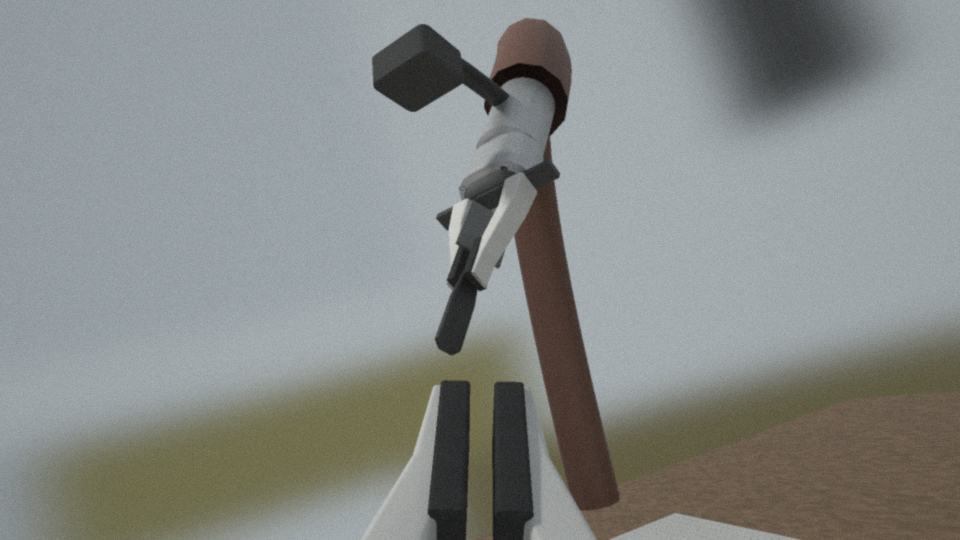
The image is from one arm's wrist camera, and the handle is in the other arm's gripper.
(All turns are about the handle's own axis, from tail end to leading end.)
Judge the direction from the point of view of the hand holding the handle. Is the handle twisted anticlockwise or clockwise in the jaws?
Clockwise

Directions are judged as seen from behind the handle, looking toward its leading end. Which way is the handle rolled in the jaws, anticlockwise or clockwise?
Clockwise

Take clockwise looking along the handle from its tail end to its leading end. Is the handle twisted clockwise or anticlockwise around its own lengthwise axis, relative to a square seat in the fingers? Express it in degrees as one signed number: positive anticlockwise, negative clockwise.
-22
